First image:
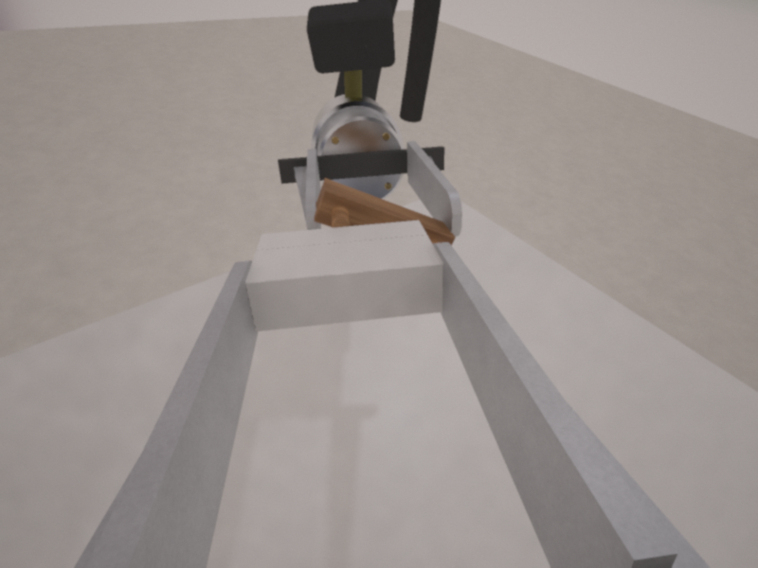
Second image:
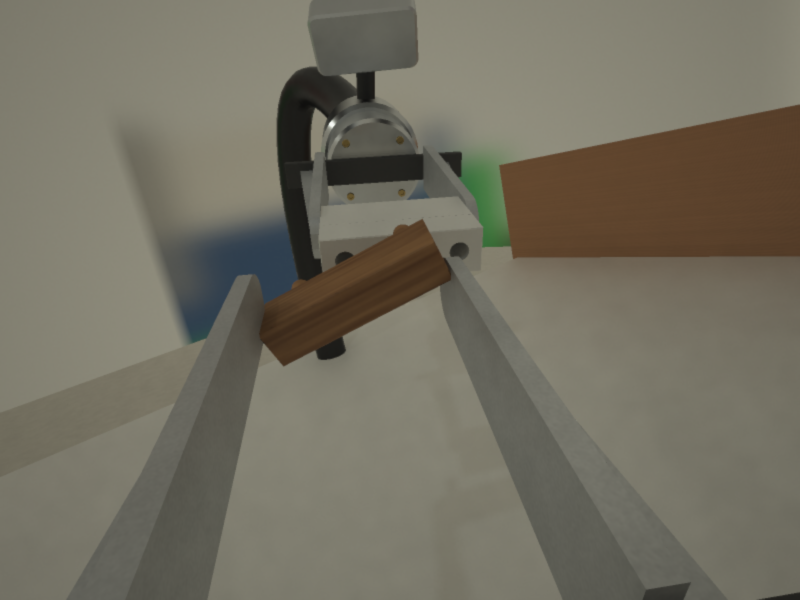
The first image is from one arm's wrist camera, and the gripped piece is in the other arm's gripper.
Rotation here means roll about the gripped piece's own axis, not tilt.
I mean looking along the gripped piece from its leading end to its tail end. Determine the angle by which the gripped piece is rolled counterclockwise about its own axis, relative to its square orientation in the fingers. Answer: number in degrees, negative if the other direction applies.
-25
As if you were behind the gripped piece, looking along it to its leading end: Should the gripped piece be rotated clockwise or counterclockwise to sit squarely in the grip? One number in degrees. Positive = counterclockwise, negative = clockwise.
-25
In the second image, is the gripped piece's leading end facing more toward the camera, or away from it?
away
